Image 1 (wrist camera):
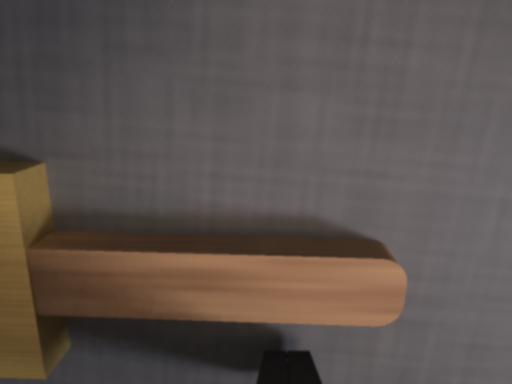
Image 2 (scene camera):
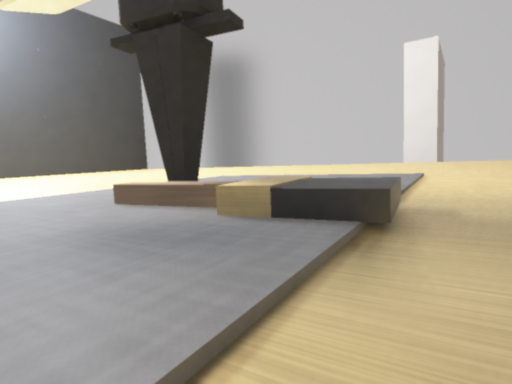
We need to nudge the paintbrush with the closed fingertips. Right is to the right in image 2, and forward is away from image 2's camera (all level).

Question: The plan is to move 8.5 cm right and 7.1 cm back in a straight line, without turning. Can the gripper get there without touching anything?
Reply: No
